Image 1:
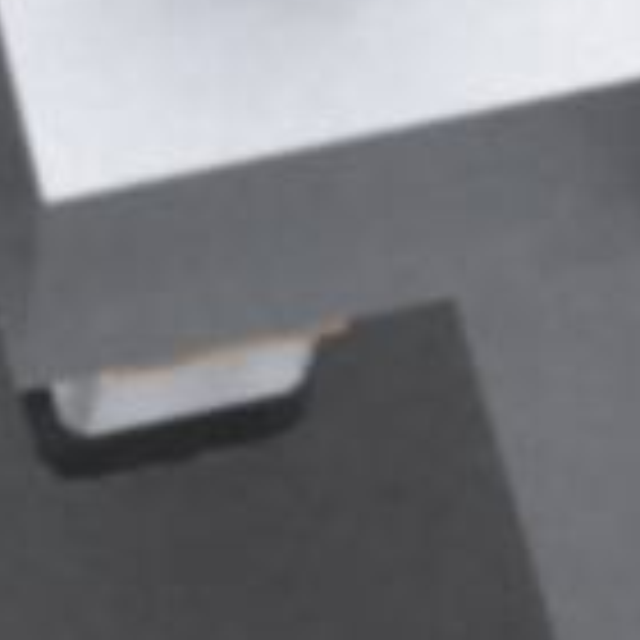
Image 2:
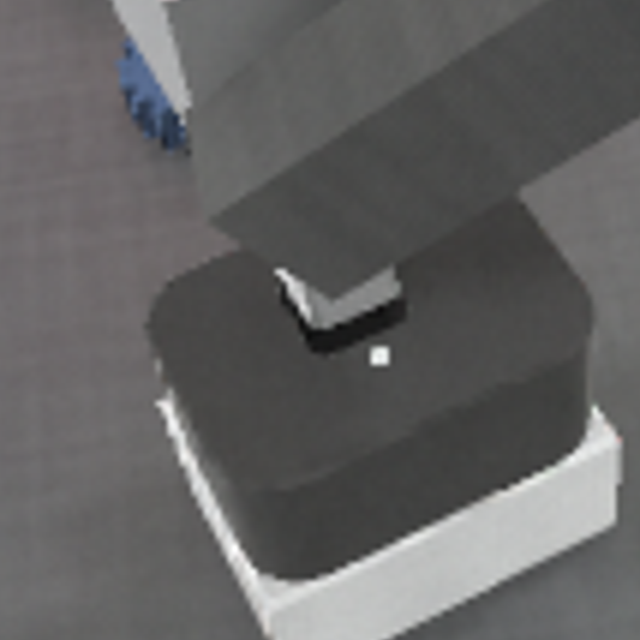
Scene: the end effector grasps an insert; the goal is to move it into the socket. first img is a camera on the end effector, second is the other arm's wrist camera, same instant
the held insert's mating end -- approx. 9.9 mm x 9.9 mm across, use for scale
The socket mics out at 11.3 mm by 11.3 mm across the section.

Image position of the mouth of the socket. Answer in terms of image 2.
(343, 299)

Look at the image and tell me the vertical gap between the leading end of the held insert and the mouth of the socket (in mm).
3

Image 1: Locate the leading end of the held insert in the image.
(157, 297)

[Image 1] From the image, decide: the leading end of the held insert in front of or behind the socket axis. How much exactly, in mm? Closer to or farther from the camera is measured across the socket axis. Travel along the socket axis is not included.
0 mm

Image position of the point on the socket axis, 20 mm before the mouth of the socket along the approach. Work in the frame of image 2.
(320, 170)

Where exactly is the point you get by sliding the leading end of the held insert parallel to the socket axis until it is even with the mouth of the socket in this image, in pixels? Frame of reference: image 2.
(340, 298)

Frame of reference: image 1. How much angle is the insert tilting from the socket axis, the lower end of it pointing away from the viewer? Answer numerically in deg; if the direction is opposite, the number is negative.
0.0

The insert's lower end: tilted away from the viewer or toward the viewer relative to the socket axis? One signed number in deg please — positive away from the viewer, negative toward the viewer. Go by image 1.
0.0

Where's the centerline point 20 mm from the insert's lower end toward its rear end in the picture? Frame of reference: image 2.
(313, 150)

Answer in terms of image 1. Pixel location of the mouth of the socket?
(148, 323)

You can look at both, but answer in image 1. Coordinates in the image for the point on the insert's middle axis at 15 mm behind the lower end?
(191, 167)

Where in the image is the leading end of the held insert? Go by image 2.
(338, 283)

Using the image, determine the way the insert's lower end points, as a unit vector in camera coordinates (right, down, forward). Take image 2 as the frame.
[0.03, 0.56, 0.83]

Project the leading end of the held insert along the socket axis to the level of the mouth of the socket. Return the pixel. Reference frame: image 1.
(152, 316)
